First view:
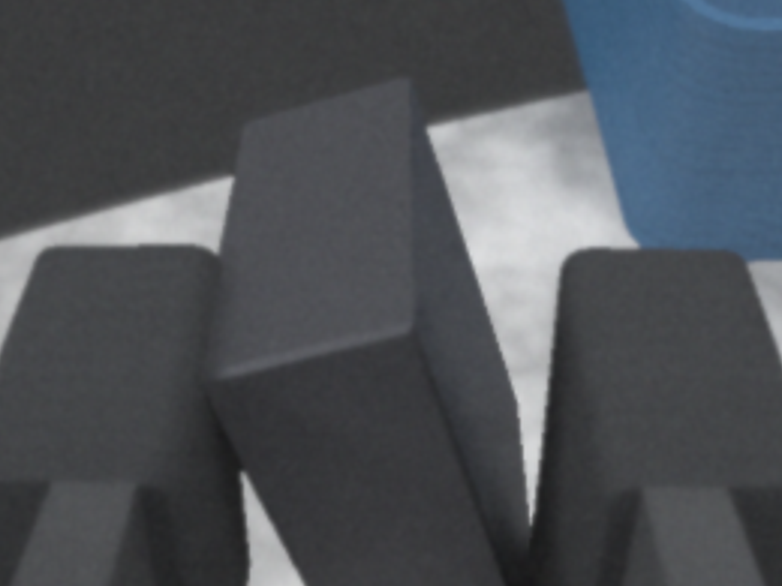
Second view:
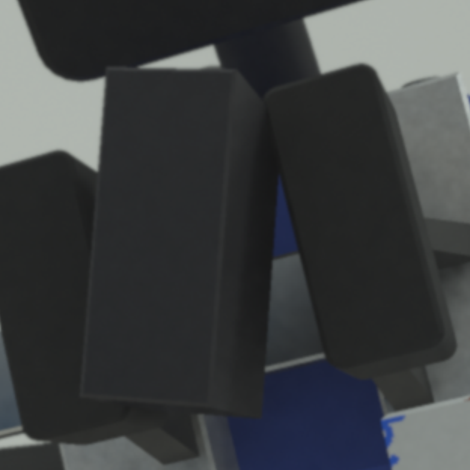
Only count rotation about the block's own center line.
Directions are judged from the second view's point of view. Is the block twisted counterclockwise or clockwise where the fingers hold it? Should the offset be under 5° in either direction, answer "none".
clockwise

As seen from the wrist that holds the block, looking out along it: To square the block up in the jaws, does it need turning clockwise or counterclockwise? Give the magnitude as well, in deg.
clockwise, 18°

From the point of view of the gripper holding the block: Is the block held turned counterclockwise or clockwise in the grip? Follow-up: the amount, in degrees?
counterclockwise, 18°
